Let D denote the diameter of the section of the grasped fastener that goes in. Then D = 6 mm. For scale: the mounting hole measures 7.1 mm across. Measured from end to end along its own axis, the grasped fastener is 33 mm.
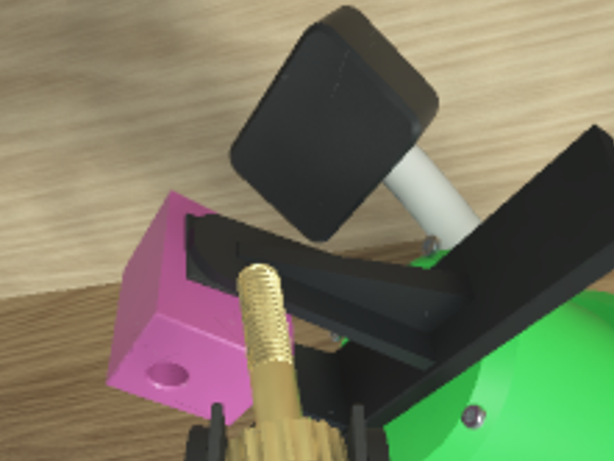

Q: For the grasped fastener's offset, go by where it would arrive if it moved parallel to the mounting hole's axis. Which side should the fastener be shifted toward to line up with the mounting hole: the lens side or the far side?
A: the far side

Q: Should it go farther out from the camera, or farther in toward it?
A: Farther out from the camera, 28 mm.

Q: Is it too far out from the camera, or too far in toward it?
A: Too far in toward the camera, 28 mm.

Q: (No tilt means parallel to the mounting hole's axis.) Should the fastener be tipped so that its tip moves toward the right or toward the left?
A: Its tip should move toward the right.

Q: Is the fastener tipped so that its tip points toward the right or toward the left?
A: Its tip points toward the left.

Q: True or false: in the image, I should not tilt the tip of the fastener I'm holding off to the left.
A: True

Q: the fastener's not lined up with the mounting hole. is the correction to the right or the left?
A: to the left

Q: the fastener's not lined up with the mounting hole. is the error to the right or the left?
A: to the right

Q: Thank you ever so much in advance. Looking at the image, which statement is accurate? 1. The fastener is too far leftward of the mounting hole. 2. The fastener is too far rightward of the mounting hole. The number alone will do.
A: 2
